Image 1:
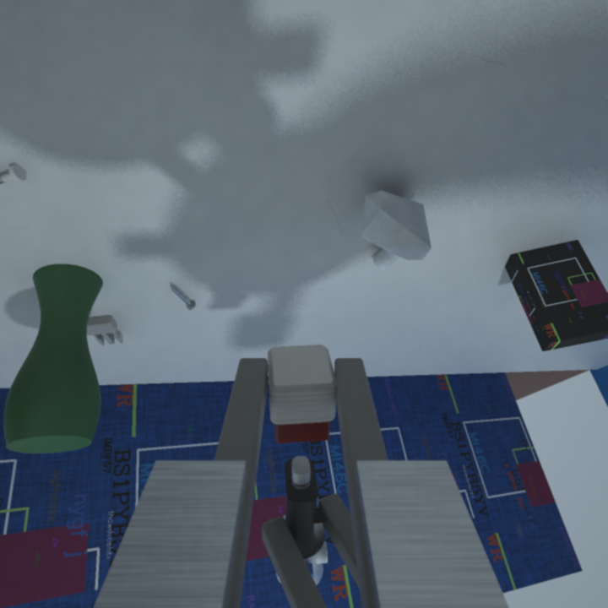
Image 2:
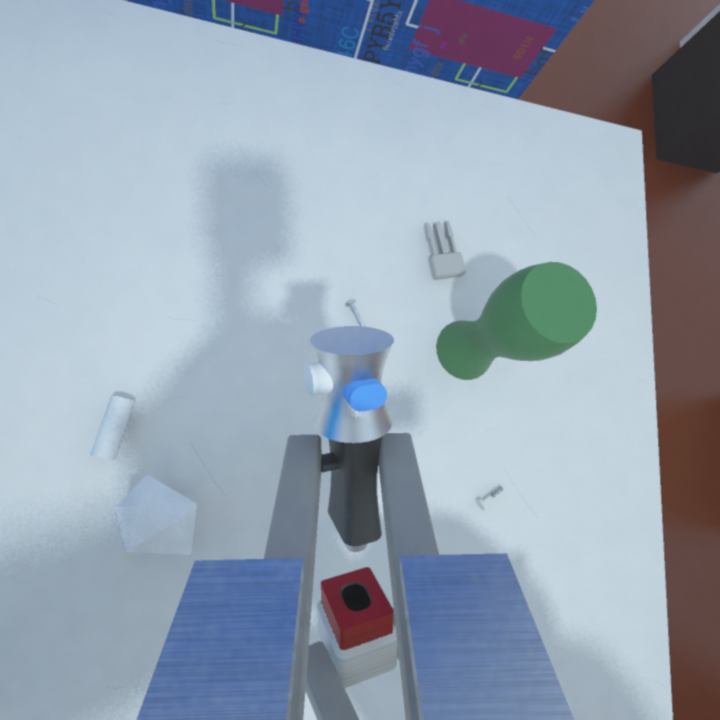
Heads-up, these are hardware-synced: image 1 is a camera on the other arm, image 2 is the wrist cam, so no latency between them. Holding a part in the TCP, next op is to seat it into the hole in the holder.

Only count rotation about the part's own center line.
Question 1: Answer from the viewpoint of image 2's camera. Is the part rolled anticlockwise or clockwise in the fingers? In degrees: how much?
20.2° anticlockwise

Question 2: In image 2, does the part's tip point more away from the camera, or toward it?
Away

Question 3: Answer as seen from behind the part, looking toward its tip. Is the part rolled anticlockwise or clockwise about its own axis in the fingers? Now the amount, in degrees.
20.2° anticlockwise

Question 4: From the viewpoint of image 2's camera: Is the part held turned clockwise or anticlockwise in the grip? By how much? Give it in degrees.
20.2° anticlockwise
